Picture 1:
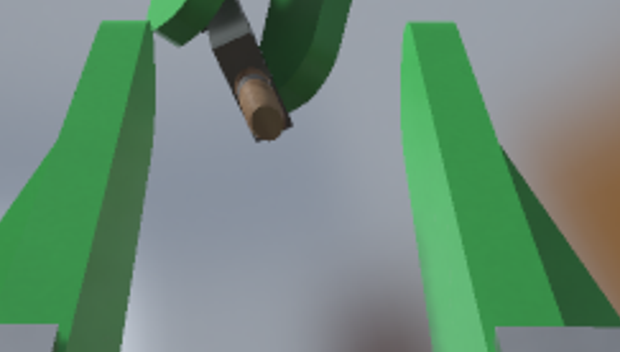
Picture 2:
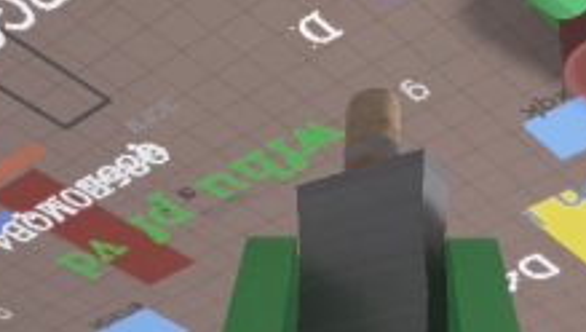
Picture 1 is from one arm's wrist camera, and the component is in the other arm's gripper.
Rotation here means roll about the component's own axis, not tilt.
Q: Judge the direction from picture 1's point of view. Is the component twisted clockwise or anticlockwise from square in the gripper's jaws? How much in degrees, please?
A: clockwise, 30 degrees
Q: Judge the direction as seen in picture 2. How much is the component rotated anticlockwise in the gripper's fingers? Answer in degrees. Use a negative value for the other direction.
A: +30
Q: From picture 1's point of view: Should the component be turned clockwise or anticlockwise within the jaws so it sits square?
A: anticlockwise
